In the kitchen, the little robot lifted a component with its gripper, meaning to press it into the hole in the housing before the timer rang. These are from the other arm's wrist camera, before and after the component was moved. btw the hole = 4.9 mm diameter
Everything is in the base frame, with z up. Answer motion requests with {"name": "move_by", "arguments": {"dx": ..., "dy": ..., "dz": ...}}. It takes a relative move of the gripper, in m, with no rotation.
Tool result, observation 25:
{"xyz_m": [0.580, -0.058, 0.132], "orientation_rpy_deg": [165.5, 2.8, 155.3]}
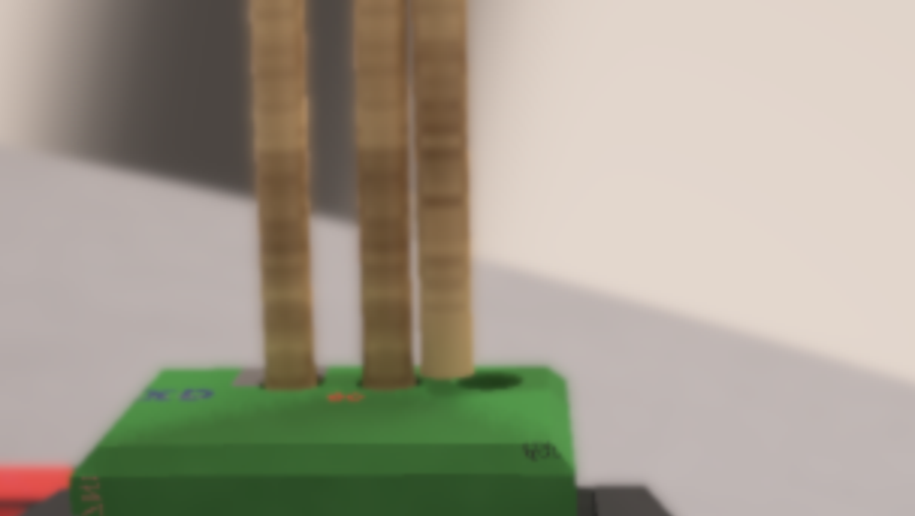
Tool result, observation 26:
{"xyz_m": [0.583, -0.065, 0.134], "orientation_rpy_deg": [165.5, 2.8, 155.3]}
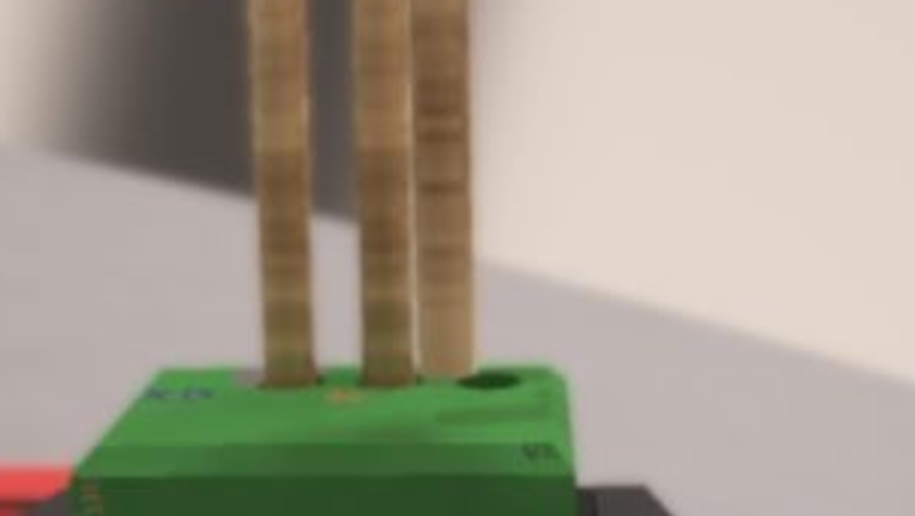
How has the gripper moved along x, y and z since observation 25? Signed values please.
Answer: [0.003, -0.007, 0.002]
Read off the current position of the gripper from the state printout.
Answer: [0.583, -0.065, 0.134]
